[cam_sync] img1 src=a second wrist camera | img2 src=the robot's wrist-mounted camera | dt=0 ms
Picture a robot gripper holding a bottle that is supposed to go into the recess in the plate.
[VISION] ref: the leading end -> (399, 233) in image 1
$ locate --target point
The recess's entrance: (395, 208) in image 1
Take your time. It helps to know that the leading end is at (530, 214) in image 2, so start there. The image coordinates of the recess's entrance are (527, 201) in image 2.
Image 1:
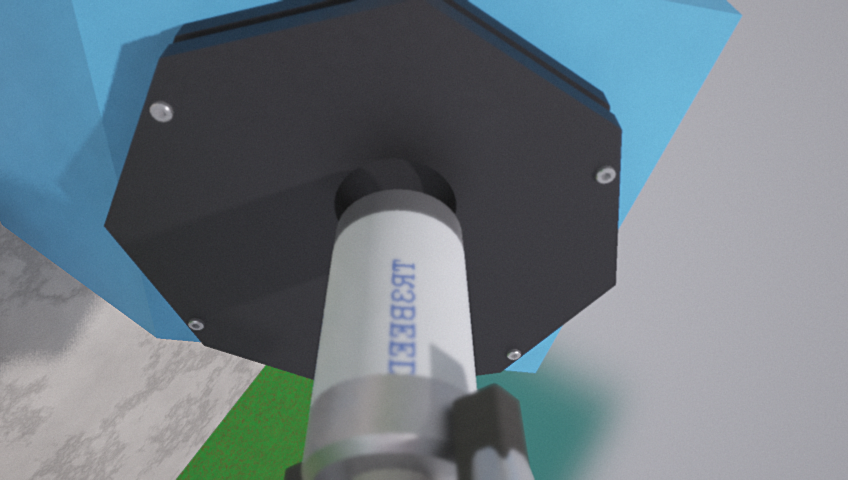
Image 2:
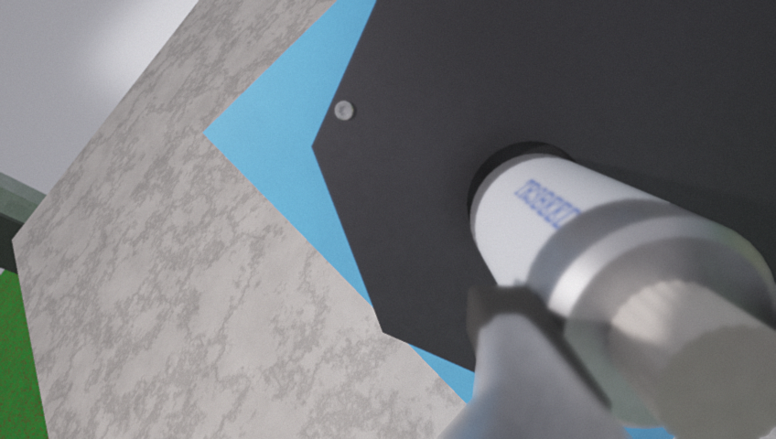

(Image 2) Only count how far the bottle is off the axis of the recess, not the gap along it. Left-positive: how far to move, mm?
-2.1 mm
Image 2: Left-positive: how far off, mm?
2.1 mm
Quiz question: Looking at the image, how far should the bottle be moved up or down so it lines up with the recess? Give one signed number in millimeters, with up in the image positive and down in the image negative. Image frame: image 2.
+0.7 mm
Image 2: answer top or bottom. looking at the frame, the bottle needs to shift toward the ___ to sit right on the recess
top
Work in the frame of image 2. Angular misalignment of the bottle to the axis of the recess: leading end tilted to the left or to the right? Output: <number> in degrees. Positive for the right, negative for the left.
-0.1
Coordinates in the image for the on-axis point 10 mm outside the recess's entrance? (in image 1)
(394, 234)
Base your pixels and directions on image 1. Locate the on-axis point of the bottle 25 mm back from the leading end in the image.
(397, 310)
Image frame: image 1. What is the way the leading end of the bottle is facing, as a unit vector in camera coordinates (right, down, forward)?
[-0.01, -0.69, 0.72]
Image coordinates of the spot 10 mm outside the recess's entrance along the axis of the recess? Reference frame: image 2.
(537, 210)
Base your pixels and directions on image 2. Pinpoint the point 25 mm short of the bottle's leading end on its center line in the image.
(565, 245)
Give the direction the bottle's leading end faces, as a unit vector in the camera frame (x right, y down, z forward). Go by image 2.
[0.00, -0.26, 0.96]
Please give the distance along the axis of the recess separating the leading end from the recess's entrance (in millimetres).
11.5 mm
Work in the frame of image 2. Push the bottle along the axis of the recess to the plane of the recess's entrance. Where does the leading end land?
(519, 204)
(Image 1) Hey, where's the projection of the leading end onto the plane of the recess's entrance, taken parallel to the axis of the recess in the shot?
(400, 203)
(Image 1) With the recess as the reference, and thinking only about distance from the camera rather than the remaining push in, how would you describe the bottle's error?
Closer to the camera than the target
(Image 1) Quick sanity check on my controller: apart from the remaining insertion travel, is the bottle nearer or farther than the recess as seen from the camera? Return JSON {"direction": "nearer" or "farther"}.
{"direction": "nearer"}
